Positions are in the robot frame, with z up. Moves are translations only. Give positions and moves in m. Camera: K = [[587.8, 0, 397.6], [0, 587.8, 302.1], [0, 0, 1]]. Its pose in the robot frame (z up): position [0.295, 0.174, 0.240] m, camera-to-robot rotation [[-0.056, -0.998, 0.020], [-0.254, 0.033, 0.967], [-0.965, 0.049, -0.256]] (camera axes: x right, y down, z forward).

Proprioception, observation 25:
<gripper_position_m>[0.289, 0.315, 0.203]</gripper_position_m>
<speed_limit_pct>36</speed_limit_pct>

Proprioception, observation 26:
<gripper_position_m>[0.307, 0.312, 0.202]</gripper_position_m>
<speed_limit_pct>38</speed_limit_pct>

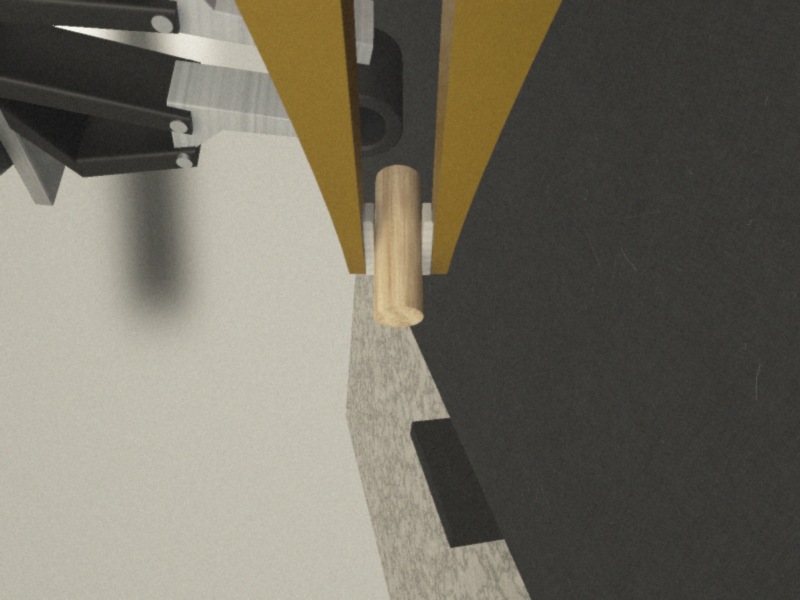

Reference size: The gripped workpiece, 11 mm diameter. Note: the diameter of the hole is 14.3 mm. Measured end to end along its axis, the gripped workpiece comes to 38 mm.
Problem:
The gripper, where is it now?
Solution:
[0.307, 0.312, 0.202]
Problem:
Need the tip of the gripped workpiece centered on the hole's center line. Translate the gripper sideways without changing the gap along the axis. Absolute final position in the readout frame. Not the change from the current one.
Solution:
[0.308, 0.314, 0.212]
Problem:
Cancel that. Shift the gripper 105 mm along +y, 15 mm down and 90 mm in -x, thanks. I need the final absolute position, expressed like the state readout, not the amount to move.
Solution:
[0.217, 0.417, 0.187]
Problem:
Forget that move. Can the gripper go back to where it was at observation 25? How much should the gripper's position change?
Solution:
[-0.018, 0.003, 0.001]
